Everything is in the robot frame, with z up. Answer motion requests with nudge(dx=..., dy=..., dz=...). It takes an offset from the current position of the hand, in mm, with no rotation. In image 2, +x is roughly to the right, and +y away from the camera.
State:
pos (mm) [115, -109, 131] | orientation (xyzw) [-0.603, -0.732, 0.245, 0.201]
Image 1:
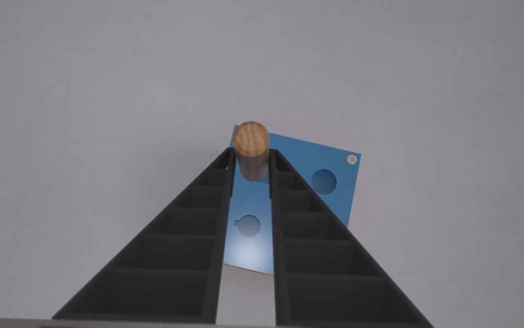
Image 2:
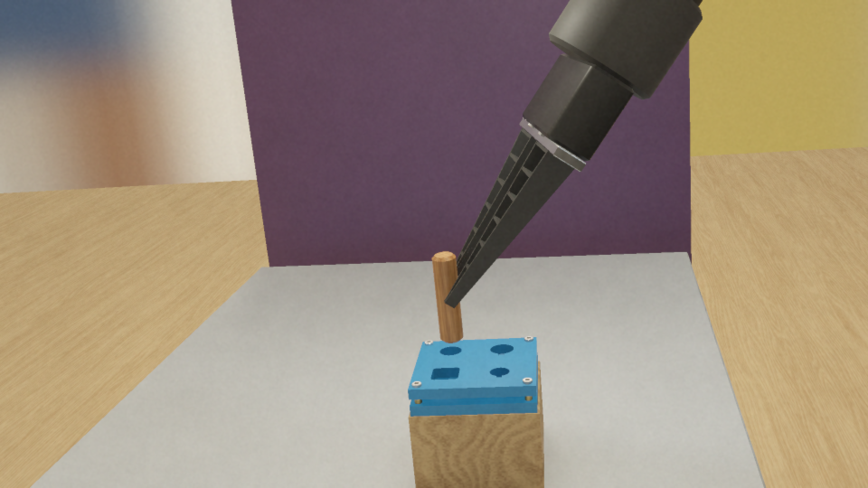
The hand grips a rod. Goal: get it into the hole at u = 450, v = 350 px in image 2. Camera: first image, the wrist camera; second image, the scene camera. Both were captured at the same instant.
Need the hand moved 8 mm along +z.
nudge(dx=0, dy=0, dz=8)

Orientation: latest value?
[-0.603, -0.732, 0.245, 0.201]
